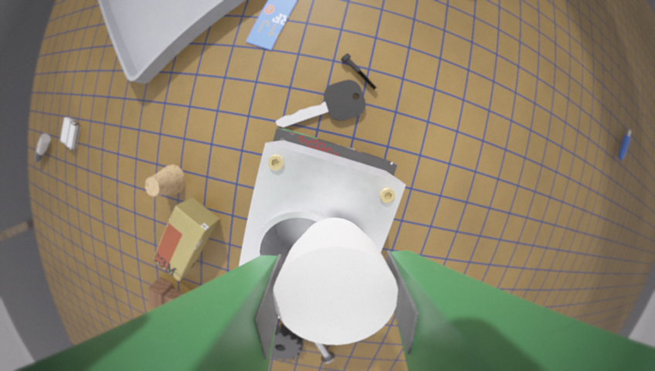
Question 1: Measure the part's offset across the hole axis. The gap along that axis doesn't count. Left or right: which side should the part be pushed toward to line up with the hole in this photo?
left
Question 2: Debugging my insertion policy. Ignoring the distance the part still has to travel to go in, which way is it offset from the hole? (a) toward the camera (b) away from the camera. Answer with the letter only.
a
